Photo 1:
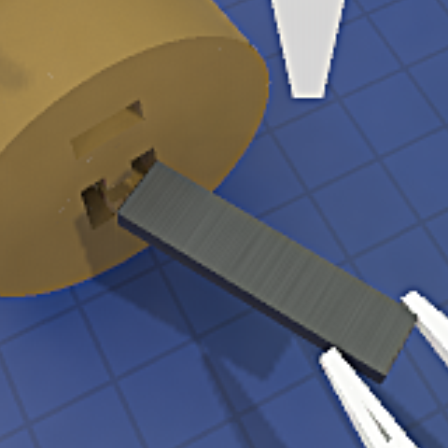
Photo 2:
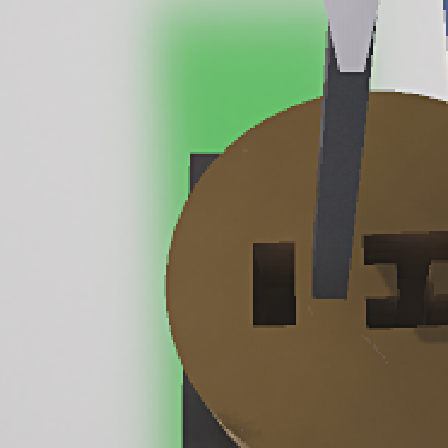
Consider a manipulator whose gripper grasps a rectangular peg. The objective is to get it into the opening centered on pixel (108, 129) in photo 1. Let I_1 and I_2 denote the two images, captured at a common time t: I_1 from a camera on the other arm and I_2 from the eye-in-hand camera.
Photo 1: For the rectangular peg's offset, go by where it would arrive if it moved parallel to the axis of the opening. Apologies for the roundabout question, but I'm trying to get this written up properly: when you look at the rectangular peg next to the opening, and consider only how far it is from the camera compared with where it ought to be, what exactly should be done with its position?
Move it closer to the camera
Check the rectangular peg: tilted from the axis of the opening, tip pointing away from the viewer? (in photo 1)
no
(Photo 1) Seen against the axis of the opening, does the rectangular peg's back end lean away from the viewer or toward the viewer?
away
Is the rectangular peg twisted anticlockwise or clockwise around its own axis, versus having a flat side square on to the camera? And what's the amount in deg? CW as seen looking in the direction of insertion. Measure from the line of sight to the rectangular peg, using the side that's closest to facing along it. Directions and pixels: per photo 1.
clockwise, 21°
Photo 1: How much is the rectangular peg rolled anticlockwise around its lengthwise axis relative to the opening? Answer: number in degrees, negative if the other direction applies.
-2
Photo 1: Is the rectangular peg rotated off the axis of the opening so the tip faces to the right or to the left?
left
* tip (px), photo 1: (135, 191)
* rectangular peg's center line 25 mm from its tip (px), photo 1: (212, 237)
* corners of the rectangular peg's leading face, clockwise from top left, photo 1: (154, 162), (154, 172), (117, 220), (116, 210)
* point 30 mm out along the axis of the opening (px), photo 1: (168, 210)
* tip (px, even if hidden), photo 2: (328, 269)
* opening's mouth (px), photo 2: (273, 283)
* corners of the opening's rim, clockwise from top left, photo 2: (252, 243), (294, 242), (296, 325), (252, 326)
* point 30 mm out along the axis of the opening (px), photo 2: (263, 240)
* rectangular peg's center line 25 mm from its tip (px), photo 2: (335, 191)
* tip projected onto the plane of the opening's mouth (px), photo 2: (330, 287)
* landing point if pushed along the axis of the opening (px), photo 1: (110, 156)
